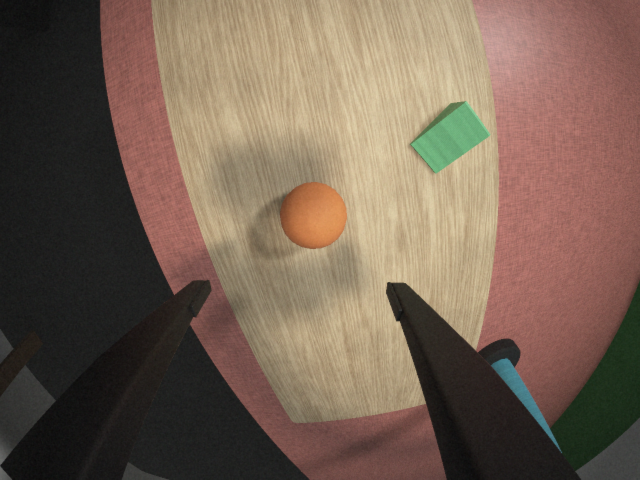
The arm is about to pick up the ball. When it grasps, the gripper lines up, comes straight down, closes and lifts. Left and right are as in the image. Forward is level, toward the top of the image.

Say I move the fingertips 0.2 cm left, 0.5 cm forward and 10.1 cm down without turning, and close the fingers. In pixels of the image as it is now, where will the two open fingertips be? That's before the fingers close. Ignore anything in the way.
(252, 210) and (355, 210)

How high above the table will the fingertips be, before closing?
1.4 cm

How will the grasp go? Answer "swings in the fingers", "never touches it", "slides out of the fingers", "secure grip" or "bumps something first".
secure grip

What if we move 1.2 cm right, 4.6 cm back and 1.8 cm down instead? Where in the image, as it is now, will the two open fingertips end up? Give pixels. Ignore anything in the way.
(255, 332) and (388, 332)

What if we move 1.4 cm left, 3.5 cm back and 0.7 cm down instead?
(206, 328) and (349, 334)

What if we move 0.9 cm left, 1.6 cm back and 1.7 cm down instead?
(212, 291) and (360, 294)

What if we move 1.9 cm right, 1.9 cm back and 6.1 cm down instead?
(272, 260) and (390, 260)
